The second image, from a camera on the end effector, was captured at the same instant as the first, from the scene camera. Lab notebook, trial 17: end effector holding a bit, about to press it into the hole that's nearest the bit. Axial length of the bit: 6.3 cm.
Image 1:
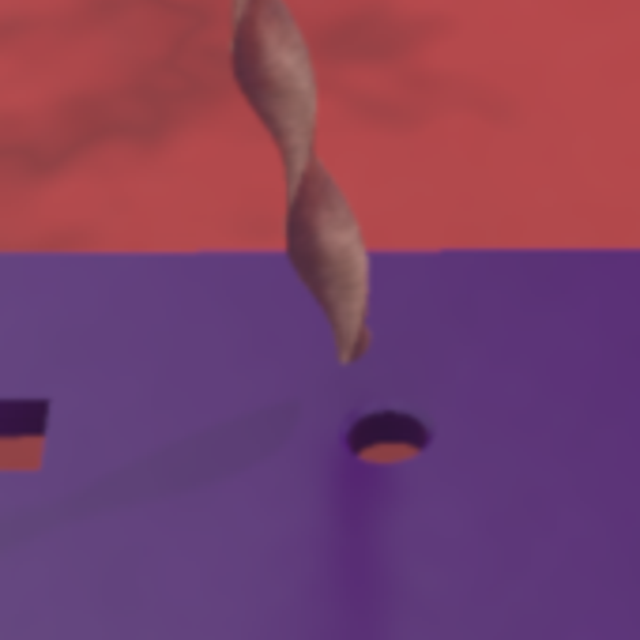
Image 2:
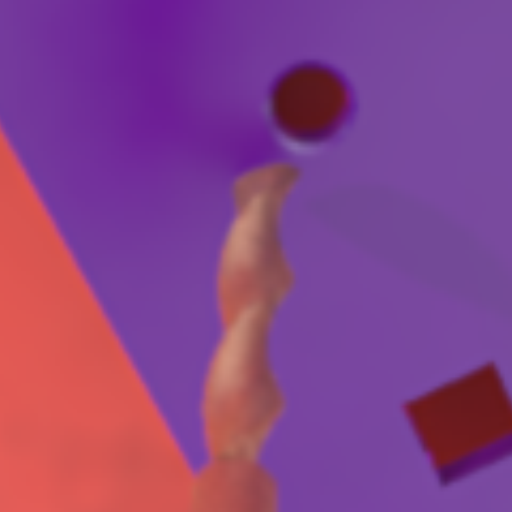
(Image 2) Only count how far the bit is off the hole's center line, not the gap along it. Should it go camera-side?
Yes.

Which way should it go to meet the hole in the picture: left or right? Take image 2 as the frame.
Right

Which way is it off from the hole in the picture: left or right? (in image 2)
Left

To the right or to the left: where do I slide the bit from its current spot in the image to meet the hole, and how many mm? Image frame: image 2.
To the right, 4.1 mm

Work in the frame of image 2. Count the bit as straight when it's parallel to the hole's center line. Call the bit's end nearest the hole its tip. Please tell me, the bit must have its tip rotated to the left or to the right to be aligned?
To the left.

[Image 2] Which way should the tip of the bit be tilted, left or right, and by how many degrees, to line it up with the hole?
Left, 8 degrees

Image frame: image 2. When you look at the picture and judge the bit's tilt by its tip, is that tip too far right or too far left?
The tip is too far right.

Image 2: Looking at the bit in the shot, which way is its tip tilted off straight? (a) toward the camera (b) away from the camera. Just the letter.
a

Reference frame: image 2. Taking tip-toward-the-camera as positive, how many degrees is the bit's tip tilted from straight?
15 degrees

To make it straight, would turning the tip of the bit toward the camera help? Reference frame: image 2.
No
